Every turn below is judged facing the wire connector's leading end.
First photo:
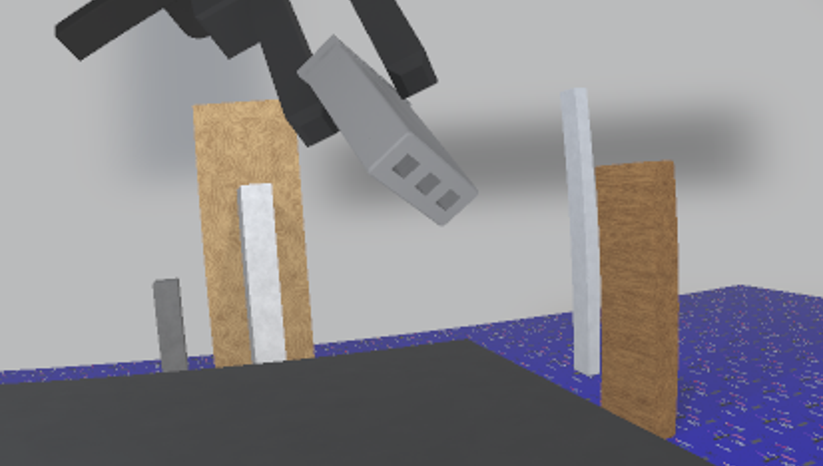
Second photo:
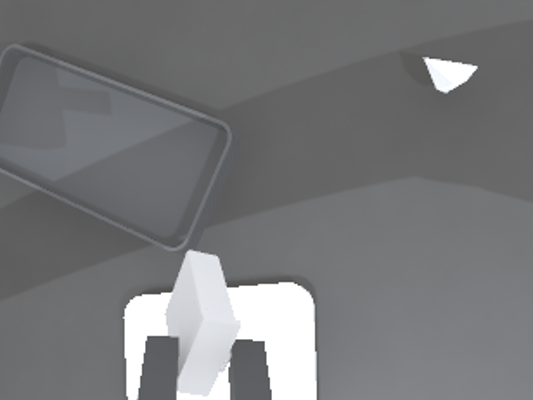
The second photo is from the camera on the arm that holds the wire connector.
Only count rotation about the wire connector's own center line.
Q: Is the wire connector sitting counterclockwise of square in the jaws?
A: Yes
